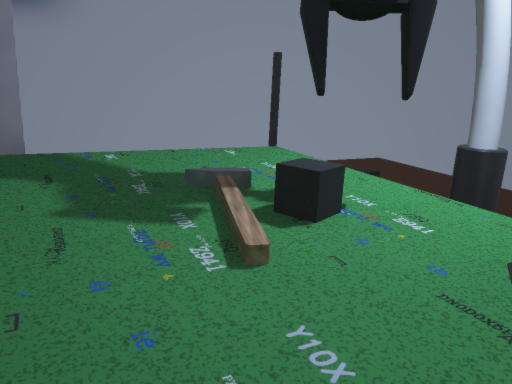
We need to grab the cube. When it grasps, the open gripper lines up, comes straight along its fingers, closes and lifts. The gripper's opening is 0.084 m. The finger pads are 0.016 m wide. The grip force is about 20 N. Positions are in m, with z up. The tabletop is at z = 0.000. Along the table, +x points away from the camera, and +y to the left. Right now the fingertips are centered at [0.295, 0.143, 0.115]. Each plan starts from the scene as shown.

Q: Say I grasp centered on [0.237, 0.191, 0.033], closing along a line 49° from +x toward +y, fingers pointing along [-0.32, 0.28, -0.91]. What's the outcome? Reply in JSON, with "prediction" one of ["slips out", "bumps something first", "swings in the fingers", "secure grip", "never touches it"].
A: {"prediction": "secure grip"}

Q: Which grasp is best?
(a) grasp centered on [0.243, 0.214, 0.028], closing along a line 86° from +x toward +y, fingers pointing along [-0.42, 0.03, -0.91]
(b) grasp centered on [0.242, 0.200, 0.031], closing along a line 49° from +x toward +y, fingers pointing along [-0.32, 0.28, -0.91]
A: (b)

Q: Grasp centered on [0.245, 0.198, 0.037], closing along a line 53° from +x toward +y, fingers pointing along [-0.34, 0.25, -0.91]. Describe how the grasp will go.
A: It's held firmly, and lifts cleanly.

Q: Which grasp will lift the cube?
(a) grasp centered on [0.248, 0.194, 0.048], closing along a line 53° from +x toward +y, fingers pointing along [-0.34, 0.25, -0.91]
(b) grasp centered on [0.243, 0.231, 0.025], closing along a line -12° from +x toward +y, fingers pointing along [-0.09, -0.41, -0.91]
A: (a)

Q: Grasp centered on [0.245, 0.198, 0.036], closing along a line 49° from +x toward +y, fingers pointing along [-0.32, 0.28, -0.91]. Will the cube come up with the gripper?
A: Yes

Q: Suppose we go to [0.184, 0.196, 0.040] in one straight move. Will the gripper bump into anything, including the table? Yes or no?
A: No

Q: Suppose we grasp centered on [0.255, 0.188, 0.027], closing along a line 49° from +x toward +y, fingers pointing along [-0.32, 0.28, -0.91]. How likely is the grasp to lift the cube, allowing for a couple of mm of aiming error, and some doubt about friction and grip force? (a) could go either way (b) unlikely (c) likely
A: c
